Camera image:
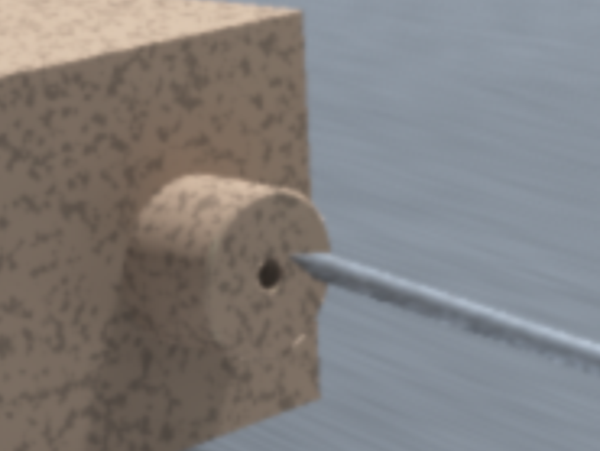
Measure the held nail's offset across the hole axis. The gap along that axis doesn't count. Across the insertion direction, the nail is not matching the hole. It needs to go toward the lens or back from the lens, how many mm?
Back from the lens, 0.8 mm.

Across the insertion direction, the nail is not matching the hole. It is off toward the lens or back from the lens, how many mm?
Toward the lens, 0.8 mm.

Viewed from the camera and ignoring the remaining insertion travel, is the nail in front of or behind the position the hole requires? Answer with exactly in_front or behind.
in_front

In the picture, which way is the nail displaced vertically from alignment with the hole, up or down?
Up

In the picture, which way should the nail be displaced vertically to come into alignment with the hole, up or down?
Down

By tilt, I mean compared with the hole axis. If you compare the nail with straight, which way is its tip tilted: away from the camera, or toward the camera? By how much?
Toward the camera, 7 degrees

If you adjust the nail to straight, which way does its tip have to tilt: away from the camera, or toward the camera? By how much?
Away from the camera, 7 degrees

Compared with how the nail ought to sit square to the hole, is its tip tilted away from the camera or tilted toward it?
Toward it

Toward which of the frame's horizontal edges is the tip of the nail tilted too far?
Toward the top edge

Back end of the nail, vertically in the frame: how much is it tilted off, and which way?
6°, down

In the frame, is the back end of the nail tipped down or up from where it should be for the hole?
down
